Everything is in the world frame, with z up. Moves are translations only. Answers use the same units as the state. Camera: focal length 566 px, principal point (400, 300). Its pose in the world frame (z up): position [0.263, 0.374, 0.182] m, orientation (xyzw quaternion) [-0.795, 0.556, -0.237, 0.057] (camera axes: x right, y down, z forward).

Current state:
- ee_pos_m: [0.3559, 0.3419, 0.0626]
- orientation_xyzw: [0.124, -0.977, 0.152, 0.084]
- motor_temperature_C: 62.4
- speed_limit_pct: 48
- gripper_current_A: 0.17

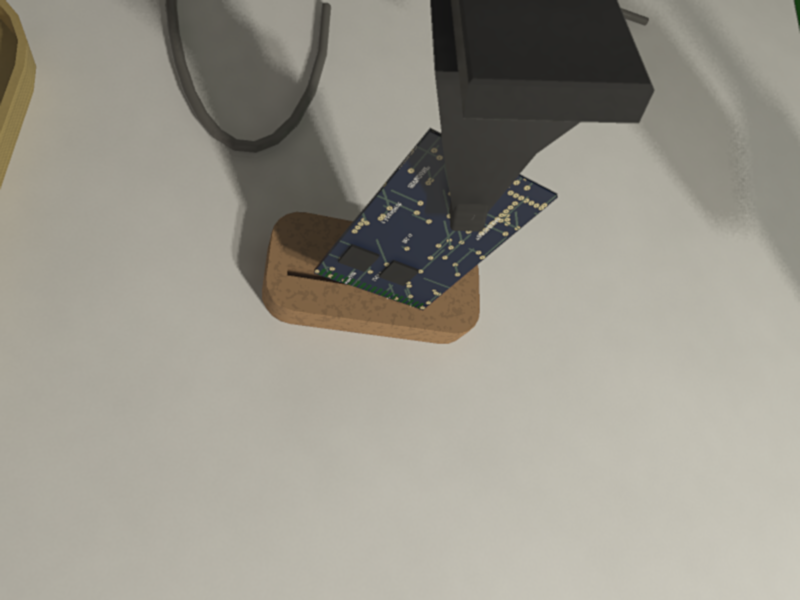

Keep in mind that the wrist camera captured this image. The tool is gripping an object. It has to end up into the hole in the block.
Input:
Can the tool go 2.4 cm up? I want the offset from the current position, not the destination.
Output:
[0.0000, 0.0000, 0.0240]

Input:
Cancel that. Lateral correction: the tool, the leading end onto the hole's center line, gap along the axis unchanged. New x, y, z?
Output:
[0.3595, 0.3485, 0.0626]

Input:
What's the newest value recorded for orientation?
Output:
[0.124, -0.977, 0.152, 0.084]
